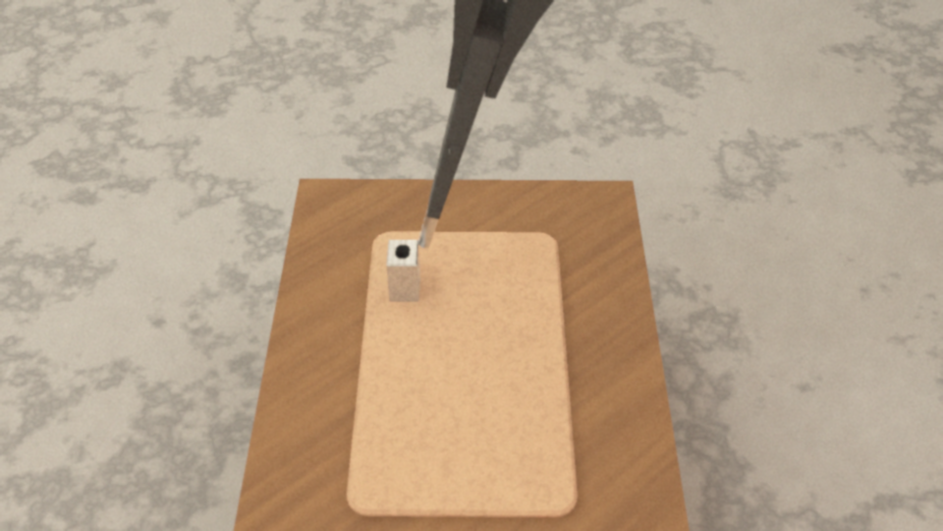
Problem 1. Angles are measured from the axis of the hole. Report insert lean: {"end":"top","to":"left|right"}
{"end":"top","to":"right"}
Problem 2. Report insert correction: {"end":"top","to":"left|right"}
{"end":"top","to":"left"}
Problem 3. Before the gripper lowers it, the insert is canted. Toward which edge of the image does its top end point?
Right
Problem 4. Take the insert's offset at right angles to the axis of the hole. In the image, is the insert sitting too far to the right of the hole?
Yes
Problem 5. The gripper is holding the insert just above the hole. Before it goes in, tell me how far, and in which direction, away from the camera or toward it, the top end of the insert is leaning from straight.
6 degrees, toward the camera
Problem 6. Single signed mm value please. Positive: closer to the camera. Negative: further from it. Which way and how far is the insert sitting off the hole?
0.6
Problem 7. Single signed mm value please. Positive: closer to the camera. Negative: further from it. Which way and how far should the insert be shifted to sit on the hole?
-0.6
